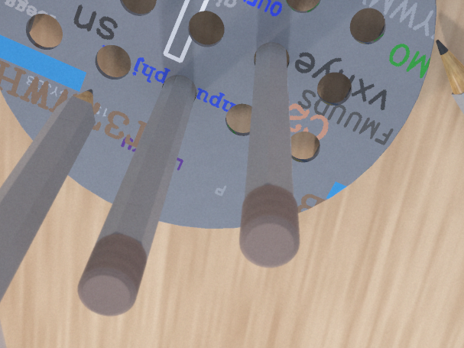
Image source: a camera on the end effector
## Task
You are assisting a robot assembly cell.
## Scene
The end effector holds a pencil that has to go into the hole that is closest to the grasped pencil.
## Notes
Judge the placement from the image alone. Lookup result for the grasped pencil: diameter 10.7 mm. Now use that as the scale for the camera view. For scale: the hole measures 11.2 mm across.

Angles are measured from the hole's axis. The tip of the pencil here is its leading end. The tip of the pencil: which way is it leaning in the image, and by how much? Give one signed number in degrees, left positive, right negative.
2°

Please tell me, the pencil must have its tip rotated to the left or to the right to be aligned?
To the right.

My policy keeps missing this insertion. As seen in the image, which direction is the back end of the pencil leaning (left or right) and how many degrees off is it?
Right, 2 degrees

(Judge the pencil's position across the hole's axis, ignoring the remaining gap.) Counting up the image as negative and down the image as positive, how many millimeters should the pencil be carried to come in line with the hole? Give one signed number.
-2.7 mm

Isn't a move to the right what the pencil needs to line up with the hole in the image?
Yes
